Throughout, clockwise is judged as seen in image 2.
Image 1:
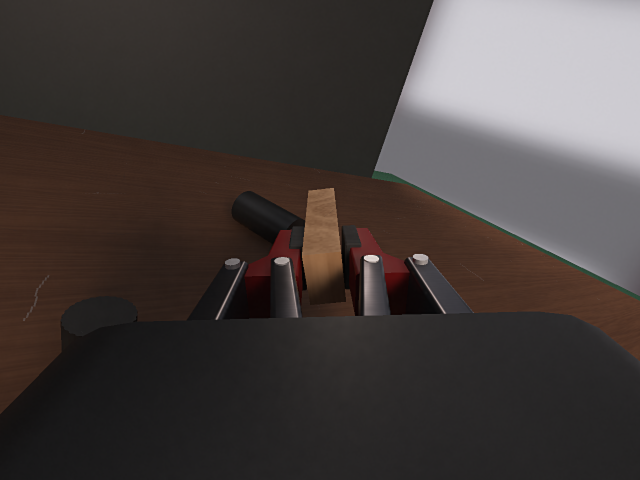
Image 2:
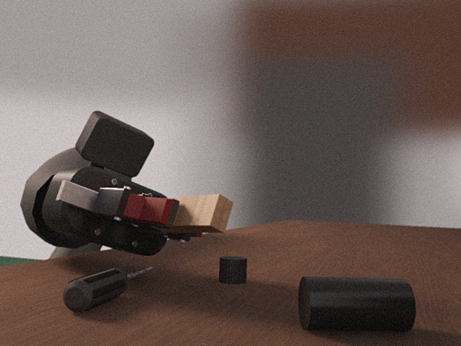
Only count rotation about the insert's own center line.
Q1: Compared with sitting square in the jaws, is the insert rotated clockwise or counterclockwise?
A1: Clockwise
